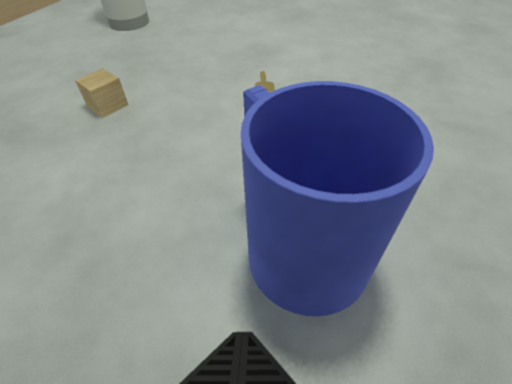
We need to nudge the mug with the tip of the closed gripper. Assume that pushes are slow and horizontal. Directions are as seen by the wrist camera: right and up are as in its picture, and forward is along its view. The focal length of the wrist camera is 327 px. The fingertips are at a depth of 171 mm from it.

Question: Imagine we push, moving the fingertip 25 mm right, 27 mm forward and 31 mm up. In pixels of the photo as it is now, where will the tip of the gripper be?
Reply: [285, 271]

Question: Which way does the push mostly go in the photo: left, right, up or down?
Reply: up

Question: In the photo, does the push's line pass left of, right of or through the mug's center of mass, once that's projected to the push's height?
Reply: Through it

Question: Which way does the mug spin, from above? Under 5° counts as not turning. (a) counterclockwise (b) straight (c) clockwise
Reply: b
